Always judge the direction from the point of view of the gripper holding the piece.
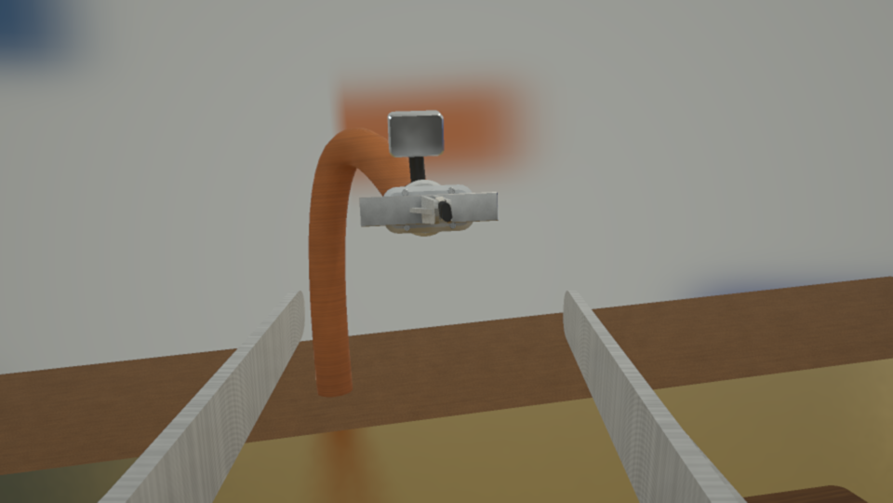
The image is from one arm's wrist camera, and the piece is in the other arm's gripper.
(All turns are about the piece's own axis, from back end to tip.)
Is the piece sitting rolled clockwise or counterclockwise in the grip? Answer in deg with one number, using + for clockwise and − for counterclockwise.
7
